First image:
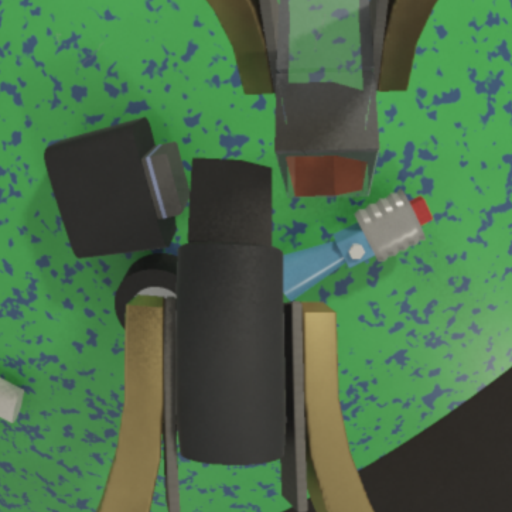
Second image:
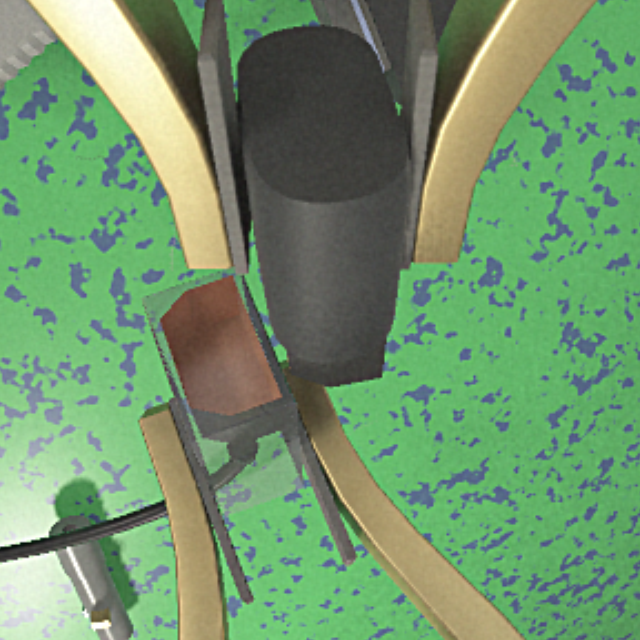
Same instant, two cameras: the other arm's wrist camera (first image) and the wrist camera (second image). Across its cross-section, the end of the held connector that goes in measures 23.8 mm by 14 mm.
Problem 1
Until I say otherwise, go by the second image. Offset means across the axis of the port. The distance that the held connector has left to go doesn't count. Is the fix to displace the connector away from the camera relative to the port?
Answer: No

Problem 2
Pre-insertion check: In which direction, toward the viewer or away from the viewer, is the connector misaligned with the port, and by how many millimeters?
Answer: Away from the viewer, 1.8 mm

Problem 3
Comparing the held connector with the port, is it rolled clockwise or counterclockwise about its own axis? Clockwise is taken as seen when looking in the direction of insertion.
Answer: Clockwise

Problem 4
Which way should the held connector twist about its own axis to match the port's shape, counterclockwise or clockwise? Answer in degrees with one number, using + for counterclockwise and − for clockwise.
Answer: 10.4

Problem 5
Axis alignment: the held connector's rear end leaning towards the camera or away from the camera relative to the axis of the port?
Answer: Away

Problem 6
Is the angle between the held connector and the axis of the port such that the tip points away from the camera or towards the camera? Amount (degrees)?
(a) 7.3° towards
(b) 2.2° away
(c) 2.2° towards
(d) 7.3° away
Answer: c

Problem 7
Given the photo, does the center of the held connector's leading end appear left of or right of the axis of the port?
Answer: Right

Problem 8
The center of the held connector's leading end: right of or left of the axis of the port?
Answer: Right

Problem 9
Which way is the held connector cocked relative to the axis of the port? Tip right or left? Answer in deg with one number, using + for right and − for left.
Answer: 0.5
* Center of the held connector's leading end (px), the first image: (232, 178)
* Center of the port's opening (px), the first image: (327, 178)
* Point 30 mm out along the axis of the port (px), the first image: (332, 334)
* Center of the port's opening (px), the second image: (215, 348)
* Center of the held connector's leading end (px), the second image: (323, 322)
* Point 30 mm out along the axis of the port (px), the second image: (188, 249)
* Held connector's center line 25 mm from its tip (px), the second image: (321, 233)
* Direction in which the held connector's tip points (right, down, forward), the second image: [-0.01, 0.53, 0.85]
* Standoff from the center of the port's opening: 0.6 mm
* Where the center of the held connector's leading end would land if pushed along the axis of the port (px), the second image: (323, 324)
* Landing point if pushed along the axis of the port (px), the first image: (233, 175)
